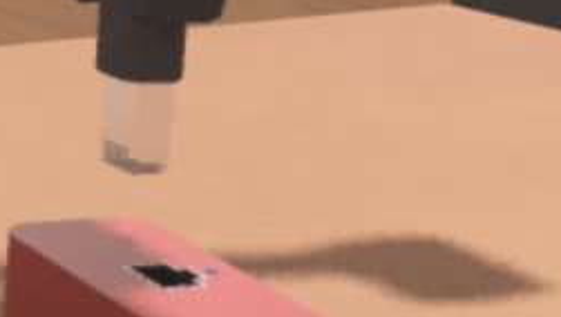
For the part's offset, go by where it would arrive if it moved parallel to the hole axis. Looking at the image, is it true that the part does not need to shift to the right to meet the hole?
No

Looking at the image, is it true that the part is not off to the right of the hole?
Yes

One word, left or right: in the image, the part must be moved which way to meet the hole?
right

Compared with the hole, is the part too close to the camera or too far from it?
Too far
